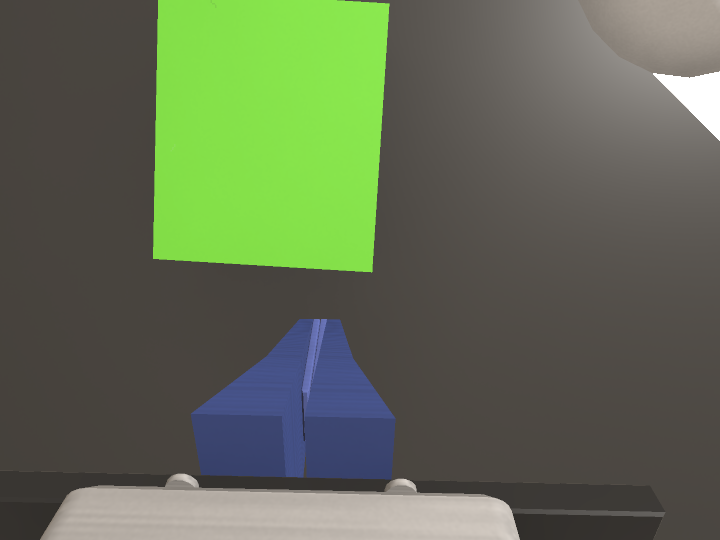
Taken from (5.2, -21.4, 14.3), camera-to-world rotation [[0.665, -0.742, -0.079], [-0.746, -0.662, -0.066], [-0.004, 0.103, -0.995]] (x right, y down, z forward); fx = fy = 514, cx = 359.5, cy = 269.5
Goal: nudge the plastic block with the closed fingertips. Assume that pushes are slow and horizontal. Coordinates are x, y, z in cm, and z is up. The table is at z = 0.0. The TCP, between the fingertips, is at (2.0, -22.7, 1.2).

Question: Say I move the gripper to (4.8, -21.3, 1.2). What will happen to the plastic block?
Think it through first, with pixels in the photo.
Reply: The push goes from (320, 341) to (350, 225).
In the photo, it goes mostly up.
The center of mass is at (278, 143).
The push's line passes right of the center of mass.
Pushing up, right of the center of mass, turns it counterclockwise.
Answer: It slides, and turns counterclockwise by about 15° (seen from above).
